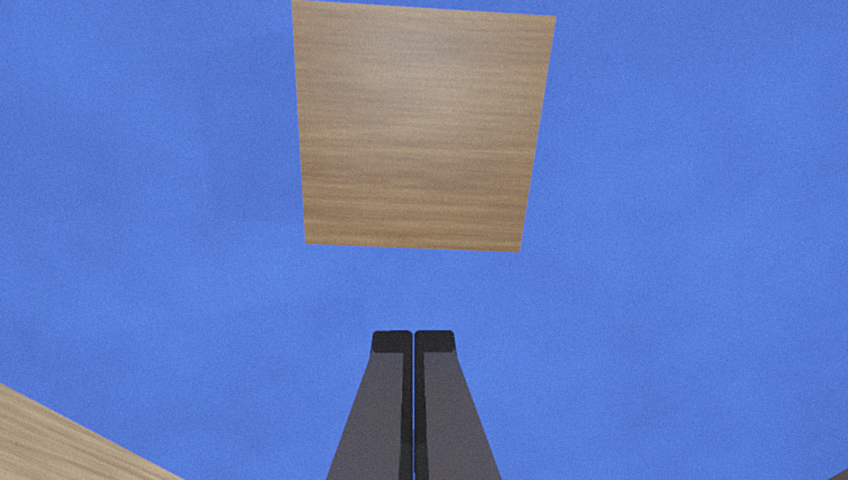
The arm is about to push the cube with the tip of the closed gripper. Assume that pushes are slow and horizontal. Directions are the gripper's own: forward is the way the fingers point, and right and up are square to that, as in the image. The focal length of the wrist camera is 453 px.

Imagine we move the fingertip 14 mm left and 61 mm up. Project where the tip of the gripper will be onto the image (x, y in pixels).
(347, 120)

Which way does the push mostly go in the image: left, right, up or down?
up

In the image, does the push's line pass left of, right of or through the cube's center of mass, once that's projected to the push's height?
Left of it

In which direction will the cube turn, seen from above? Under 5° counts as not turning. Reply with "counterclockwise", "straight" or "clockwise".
clockwise
